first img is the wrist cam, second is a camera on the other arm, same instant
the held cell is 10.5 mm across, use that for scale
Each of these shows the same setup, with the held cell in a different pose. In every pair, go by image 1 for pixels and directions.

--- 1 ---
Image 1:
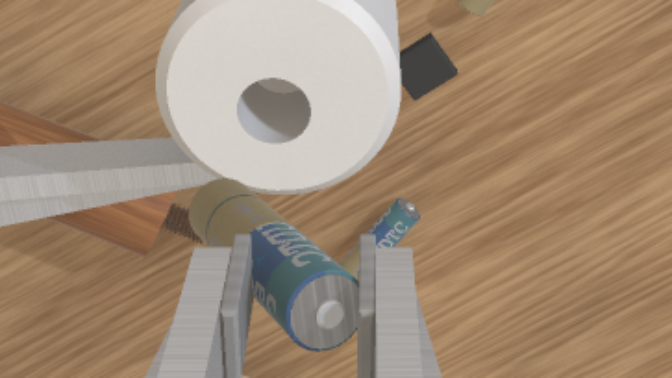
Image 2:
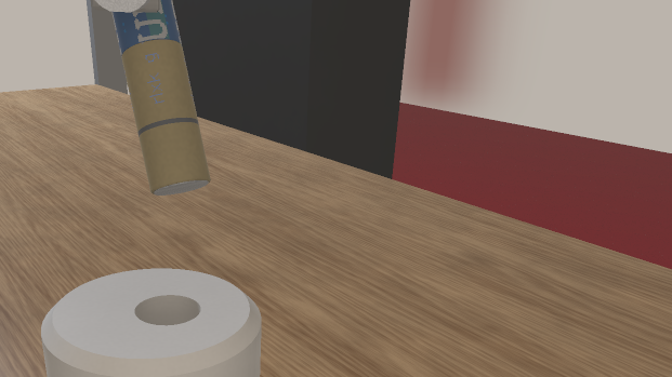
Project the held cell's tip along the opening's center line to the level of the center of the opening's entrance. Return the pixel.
[240, 131]
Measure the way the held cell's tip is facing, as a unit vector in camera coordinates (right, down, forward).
[-0.48, -0.19, 0.85]

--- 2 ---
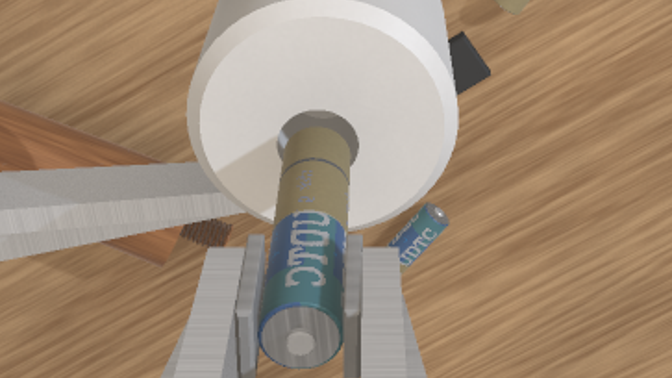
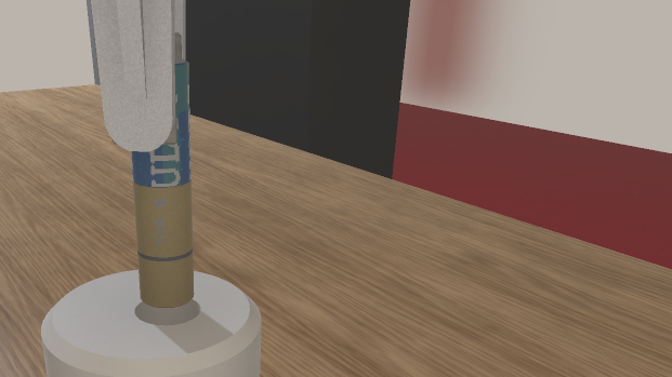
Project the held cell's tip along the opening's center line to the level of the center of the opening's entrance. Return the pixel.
[318, 145]
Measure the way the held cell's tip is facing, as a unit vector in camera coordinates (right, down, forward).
[-0.07, -0.46, 0.89]

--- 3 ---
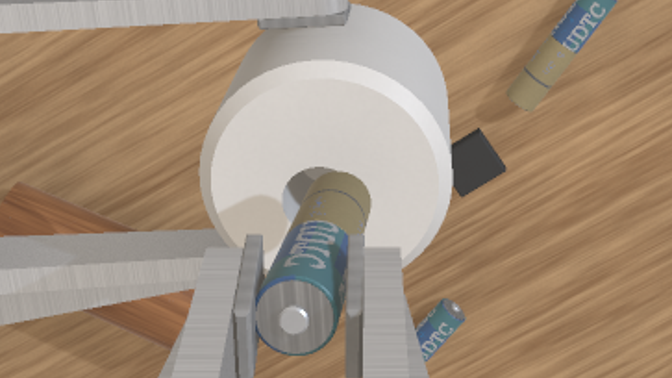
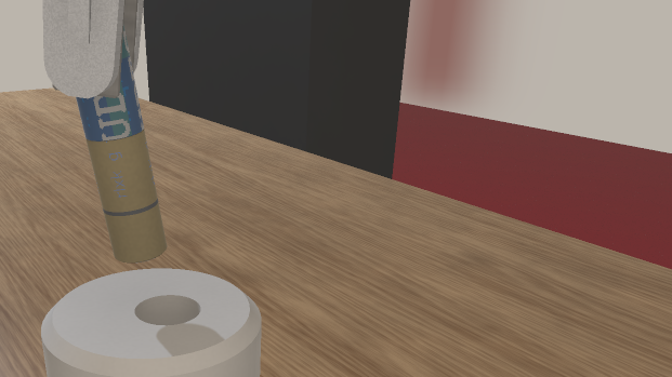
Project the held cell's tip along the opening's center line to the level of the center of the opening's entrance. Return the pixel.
[343, 174]
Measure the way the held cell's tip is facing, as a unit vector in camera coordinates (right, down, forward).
[0.01, -0.22, 0.98]

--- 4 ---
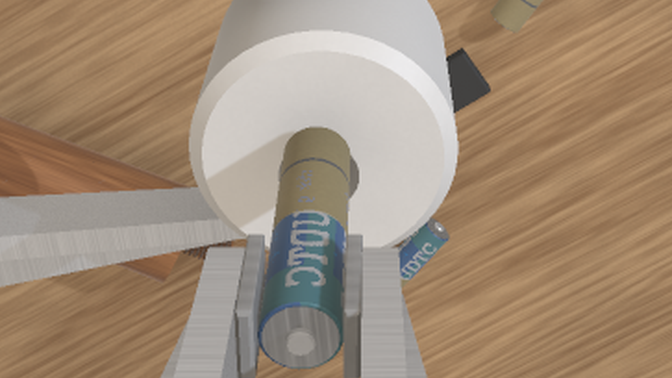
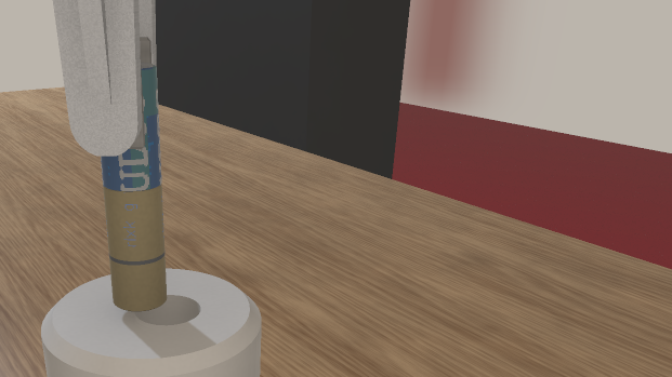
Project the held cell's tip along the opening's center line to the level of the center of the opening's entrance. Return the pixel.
[317, 148]
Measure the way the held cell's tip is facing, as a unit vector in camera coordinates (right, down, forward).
[-0.07, -0.46, 0.89]
